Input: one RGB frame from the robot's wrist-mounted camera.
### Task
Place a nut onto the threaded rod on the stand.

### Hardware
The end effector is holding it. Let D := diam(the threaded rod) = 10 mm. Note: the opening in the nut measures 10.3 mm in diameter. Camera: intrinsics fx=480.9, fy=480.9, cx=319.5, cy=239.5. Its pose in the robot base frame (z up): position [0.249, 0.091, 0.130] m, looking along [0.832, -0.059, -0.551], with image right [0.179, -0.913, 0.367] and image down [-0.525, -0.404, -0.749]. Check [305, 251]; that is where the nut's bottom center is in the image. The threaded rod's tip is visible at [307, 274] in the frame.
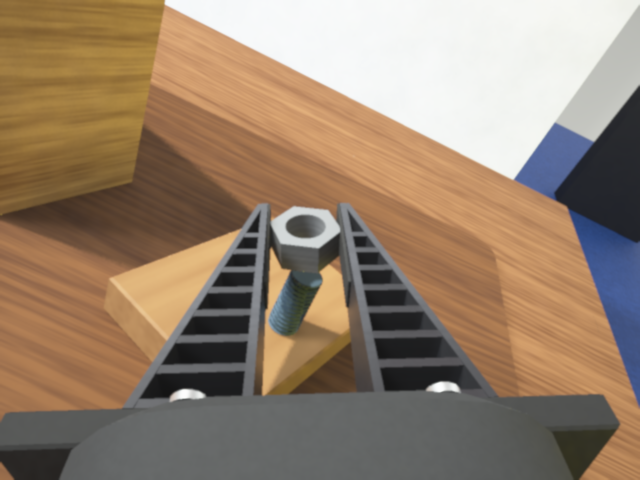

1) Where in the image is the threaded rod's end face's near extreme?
[302, 284]

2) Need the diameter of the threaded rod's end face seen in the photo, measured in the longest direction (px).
34

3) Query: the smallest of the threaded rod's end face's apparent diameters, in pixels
21

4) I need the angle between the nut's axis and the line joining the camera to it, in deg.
50

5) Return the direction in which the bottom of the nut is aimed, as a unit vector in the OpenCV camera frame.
[-0.03, 0.78, 0.62]

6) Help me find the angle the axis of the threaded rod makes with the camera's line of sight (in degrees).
52

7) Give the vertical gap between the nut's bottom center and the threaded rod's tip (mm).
9.3

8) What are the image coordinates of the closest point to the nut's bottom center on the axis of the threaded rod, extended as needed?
[319, 250]

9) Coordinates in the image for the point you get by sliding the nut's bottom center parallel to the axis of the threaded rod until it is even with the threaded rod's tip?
[293, 276]

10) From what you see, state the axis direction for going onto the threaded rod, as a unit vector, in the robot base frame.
[0.00, 0.00, -1.00]

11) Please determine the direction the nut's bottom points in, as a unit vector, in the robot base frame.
[0.10, -0.33, -0.94]

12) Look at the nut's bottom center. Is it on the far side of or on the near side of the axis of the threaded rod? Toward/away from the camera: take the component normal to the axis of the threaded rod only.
near side

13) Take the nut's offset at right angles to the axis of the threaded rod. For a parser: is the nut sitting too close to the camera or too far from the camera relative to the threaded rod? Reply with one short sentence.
It is too close to the camera.

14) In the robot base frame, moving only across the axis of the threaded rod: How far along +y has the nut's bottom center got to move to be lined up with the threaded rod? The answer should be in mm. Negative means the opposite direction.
-3.5

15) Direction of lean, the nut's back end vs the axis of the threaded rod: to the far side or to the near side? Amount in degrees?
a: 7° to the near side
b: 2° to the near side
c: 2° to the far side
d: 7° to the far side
a

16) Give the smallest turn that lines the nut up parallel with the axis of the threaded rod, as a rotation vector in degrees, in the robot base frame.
[19, 6, 0]

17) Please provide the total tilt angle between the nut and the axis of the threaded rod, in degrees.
20
